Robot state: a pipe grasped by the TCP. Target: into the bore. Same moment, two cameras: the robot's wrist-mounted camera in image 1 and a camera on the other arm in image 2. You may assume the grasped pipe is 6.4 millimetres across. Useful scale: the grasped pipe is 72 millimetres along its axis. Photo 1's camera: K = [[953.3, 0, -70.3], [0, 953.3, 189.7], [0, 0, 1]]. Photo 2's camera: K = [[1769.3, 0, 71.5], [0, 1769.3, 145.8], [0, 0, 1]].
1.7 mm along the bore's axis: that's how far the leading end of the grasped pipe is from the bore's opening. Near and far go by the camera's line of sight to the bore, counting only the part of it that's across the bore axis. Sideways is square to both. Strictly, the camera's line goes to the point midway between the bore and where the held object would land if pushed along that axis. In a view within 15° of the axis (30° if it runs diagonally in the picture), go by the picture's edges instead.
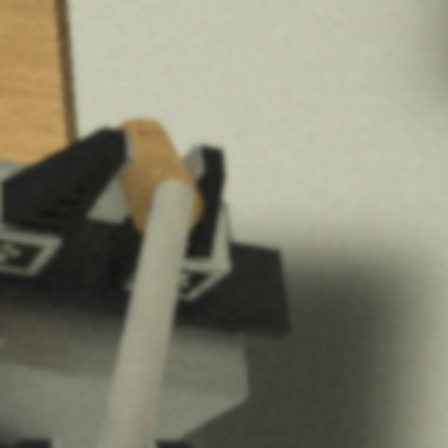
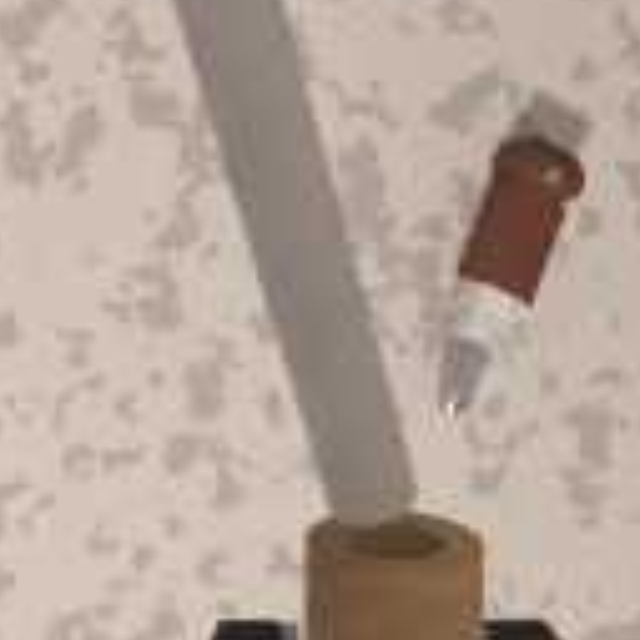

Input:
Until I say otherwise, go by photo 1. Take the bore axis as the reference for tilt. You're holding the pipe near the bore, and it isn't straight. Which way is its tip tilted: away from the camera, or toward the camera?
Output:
toward
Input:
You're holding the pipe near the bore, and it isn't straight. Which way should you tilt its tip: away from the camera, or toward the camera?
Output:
away
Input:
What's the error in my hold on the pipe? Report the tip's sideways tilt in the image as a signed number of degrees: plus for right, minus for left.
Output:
24.0°
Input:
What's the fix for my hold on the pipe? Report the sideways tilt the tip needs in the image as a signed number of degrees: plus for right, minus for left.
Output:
-24.0°
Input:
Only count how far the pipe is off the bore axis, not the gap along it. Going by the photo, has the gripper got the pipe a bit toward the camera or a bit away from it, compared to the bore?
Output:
A bit toward the camera, 3.6 mm.
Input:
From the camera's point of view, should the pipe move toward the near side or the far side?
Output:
Toward the far side.
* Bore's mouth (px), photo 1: (167, 210)
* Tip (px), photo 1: (174, 194)
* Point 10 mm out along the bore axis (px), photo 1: (182, 243)
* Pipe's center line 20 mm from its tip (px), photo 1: (156, 282)
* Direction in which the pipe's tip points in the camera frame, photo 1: [0.31, -0.67, 0.67]
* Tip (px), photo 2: (372, 495)
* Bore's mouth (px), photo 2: (393, 541)
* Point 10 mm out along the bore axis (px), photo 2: (395, 398)
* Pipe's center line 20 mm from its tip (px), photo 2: (303, 258)
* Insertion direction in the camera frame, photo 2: [0.02, 0.99, 0.15]
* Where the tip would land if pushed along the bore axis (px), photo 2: (372, 519)
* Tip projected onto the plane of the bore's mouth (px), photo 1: (172, 188)
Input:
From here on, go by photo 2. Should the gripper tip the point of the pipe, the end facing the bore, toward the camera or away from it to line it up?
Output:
Toward the camera
